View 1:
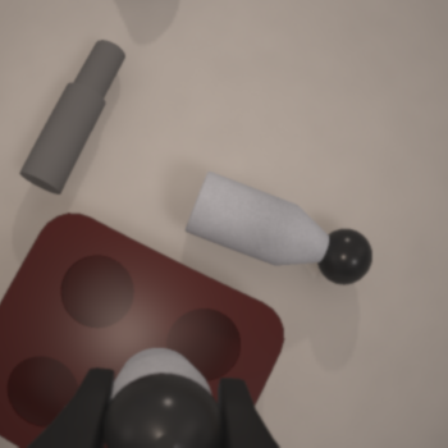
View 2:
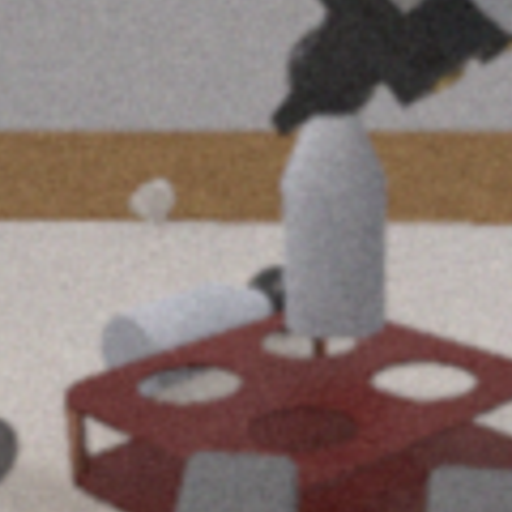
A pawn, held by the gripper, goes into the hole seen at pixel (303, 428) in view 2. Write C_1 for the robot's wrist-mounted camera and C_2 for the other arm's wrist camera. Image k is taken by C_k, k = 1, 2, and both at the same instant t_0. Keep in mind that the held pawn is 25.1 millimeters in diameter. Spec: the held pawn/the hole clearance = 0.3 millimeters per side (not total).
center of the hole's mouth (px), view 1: (42, 392)
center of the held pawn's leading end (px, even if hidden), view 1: (157, 386)
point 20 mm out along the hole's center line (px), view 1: (27, 400)
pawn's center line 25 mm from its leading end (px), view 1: (159, 398)
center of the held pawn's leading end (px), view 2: (335, 323)
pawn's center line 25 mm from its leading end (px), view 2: (334, 227)
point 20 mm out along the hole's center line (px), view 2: (301, 345)
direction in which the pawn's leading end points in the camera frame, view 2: [0.01, 0.94, 0.33]
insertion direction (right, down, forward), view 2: [0.02, 0.94, 0.34]
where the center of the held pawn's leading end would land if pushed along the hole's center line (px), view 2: (336, 364)
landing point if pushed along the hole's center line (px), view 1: (157, 382)
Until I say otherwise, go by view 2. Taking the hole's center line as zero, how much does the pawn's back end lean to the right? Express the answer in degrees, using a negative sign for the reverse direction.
1
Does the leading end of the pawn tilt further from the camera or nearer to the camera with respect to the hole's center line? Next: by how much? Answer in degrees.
0 deg
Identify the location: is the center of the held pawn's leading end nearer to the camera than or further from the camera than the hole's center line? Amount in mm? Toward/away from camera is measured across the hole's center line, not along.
39.0 mm further
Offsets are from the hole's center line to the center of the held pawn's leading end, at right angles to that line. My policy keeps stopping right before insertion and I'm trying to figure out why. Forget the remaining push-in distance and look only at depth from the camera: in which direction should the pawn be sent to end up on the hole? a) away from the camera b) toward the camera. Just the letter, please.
b
